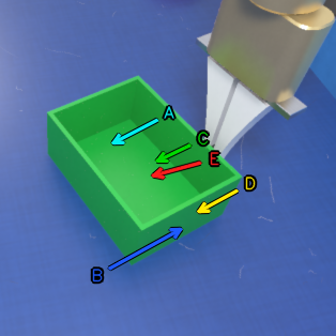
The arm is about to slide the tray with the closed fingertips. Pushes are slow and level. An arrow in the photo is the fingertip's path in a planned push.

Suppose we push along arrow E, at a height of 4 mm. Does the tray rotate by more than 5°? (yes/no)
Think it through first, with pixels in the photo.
The push goes from (199, 162) to (153, 175).
In the photo, it goes mostly left.
The center of mass is at (134, 168). Projected to the push's height, it's at (131, 180).
The push's line passes through the center of mass.
Pushing left, through the center of mass, slides it with almost no turn.
Answer: no
